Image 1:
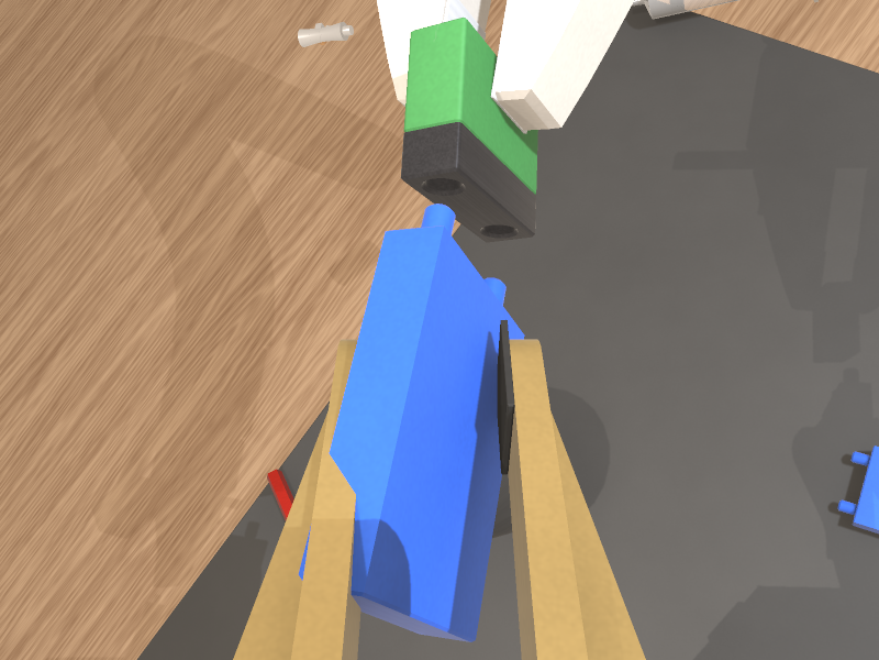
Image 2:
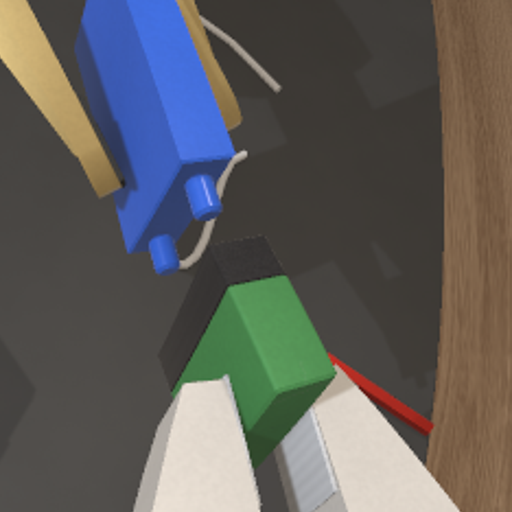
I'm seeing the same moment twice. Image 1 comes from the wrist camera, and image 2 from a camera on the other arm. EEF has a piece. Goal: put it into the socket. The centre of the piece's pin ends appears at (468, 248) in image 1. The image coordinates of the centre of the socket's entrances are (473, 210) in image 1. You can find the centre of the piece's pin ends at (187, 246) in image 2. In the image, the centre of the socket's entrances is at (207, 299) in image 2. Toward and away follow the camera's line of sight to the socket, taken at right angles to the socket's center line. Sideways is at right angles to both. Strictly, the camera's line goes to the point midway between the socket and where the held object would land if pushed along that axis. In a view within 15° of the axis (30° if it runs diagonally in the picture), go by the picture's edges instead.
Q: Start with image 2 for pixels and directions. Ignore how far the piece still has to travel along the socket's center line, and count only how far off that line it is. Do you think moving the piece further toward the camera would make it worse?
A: Yes
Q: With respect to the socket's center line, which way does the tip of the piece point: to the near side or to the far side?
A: Far side
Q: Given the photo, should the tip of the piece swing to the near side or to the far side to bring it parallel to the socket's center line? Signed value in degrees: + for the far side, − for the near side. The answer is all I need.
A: -12
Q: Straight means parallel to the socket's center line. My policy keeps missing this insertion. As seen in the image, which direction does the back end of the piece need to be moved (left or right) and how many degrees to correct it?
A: Left, 8 degrees
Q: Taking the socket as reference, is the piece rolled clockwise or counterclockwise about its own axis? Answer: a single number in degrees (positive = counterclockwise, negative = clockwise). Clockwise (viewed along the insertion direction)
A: -2
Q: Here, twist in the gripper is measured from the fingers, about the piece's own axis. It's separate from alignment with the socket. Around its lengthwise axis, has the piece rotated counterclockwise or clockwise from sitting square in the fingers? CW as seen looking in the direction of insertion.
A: Counterclockwise
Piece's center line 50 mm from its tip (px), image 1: (399, 594)
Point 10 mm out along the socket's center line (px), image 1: (470, 272)
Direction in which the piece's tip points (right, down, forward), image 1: [0.19, -0.89, 0.42]
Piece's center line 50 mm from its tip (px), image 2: (112, 4)
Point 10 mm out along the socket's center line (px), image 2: (185, 250)
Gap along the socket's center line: 8 mm
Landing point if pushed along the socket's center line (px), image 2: (205, 285)
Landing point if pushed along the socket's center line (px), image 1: (471, 199)
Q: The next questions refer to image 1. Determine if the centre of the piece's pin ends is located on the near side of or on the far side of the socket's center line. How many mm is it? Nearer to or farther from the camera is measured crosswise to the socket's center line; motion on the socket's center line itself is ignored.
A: Near side, 4 mm
